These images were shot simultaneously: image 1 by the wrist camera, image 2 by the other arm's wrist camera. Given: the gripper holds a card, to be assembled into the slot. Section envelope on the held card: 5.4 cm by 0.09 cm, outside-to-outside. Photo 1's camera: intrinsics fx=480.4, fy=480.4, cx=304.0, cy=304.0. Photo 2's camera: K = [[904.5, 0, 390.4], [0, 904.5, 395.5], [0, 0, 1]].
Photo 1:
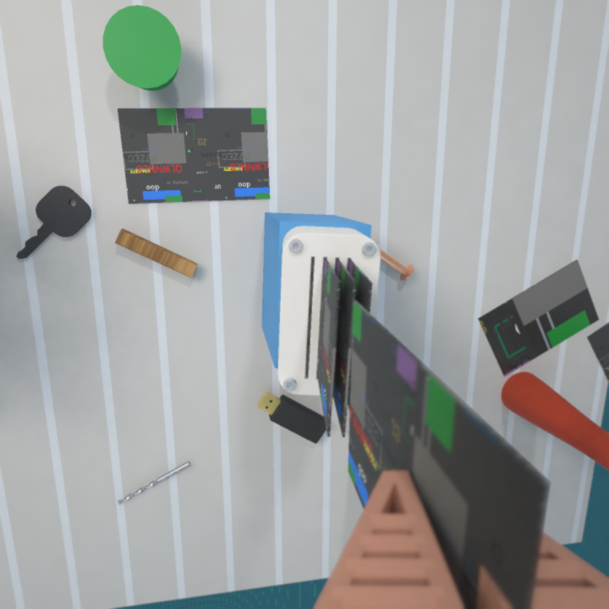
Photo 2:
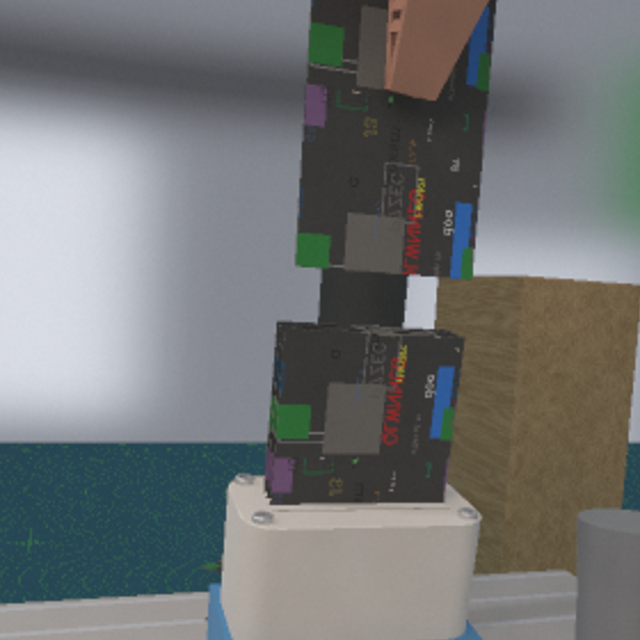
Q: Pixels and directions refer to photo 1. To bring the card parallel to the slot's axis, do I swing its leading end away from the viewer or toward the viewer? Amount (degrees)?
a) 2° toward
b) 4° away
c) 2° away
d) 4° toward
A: c
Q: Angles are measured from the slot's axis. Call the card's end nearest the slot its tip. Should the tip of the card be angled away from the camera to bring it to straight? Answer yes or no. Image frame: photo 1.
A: yes
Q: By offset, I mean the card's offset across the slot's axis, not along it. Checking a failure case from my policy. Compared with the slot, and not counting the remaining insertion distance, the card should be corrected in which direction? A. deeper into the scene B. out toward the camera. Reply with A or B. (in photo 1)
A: B
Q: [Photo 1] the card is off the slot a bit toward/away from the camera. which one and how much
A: away, 5 mm
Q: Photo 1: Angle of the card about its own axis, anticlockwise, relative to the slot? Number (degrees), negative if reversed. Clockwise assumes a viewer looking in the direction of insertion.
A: +2
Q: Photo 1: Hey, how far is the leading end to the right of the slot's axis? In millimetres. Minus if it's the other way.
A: +8
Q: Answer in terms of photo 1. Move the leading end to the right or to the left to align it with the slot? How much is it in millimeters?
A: left, 8 mm
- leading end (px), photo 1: x=351, y=389
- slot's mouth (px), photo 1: x=309, y=319
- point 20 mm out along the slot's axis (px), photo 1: x=312, y=333
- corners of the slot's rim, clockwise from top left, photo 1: x=311, y=258, x=314, y=259, x=308, y=377, x=305, y=376
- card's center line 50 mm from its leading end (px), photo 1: x=413, y=494
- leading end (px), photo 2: x=386, y=273
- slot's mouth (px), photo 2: x=364, y=508
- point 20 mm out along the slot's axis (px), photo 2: x=371, y=443
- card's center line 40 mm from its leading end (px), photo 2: x=397, y=129
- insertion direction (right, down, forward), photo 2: [-0.11, 0.97, 0.24]
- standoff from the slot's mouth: 68 mm
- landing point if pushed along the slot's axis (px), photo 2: x=362, y=497
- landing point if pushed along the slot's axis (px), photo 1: x=330, y=325
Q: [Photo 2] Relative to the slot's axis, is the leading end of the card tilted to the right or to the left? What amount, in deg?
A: right, 2°
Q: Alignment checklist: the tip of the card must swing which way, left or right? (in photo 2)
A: left
